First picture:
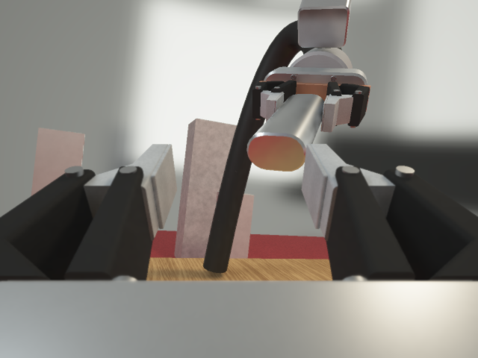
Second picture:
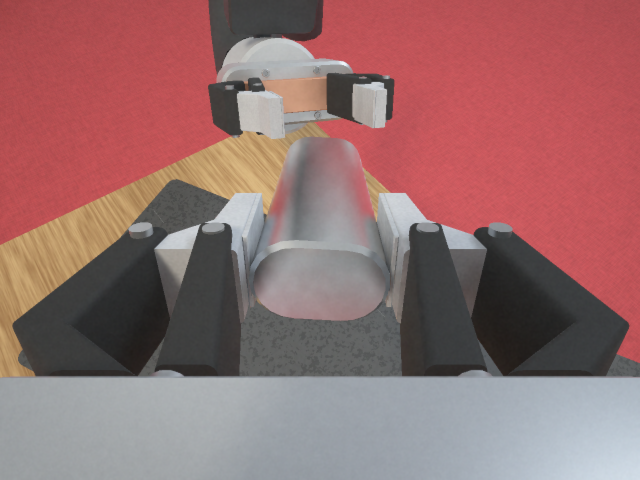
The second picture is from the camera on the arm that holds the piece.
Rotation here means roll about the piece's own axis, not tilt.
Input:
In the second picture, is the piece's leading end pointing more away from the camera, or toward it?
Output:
away
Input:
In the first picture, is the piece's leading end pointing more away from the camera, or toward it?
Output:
toward
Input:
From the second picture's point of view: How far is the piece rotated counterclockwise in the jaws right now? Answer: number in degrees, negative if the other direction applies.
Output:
-3
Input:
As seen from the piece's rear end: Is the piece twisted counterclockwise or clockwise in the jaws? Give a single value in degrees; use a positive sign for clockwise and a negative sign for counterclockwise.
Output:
3
